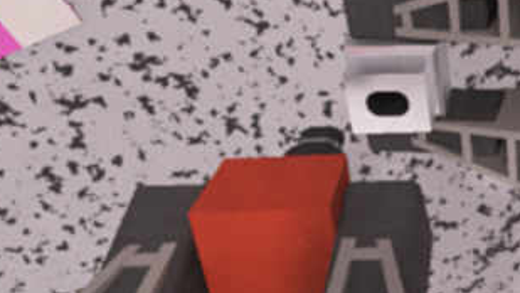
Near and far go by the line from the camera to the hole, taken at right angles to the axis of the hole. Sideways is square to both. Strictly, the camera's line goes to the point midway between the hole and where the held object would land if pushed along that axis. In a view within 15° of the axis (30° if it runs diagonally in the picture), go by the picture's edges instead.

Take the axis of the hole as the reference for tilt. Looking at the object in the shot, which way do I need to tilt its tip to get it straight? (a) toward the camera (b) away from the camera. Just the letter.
a

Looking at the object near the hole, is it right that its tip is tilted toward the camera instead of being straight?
No

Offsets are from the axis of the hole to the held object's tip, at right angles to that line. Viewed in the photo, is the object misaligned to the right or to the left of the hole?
Left

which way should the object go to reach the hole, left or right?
right

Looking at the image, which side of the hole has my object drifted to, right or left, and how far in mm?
Left, 7.1 mm

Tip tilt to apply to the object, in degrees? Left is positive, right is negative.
-2°

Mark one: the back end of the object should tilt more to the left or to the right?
left
